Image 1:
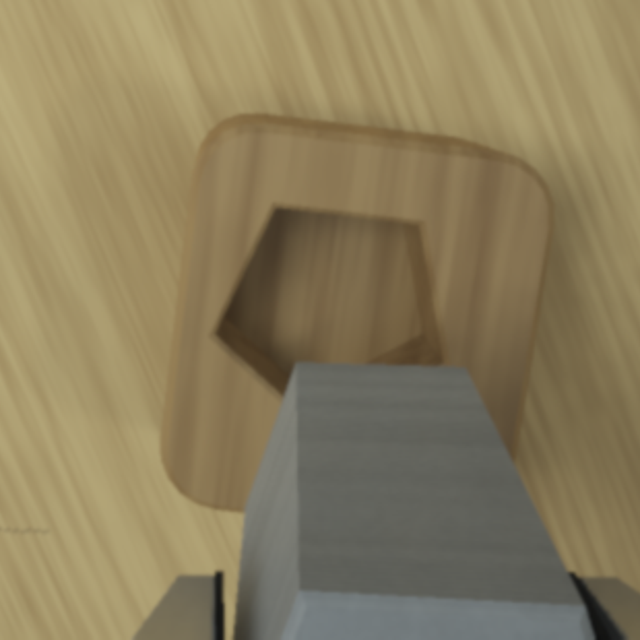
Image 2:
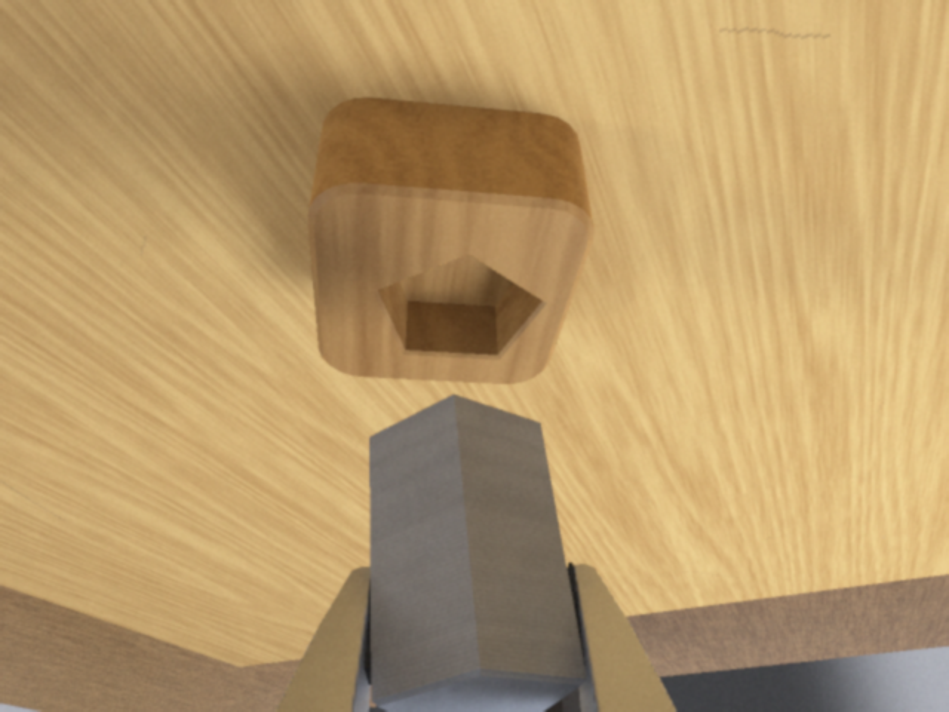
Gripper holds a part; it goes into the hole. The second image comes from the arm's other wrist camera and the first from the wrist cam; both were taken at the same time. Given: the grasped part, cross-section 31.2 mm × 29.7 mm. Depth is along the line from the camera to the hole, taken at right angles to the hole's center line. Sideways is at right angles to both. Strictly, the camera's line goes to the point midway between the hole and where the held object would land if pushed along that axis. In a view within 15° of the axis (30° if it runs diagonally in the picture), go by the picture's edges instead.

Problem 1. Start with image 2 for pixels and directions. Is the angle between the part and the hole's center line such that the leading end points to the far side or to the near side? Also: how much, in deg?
Far side, 2°
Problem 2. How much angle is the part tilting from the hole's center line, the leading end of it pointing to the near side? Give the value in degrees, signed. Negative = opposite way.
-2
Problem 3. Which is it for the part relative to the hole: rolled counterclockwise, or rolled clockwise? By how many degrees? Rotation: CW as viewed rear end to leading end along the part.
Counterclockwise, 7°
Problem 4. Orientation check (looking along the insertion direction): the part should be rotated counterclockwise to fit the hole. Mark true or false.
False
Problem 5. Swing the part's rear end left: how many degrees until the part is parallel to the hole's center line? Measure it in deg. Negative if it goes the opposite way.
4
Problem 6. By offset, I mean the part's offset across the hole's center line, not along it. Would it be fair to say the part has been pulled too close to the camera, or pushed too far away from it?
pulled
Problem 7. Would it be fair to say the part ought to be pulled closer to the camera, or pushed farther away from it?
pushed
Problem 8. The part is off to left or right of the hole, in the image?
Left
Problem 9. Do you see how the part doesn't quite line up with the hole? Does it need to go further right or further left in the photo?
It needs to go further right.
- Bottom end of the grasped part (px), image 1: (376, 469)
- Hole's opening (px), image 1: (334, 313)
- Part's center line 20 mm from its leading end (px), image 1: (395, 567)
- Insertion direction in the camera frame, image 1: [0.02, -0.11, 0.99]
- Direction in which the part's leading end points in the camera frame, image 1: [0.10, -0.15, 0.98]
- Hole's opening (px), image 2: (458, 315)
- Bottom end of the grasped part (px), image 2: (455, 441)
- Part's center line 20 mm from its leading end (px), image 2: (465, 541)
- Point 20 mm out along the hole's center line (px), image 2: (458, 389)
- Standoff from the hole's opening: 3.70 cm
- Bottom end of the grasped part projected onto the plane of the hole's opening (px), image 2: (455, 290)
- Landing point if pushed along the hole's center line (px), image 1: (337, 366)
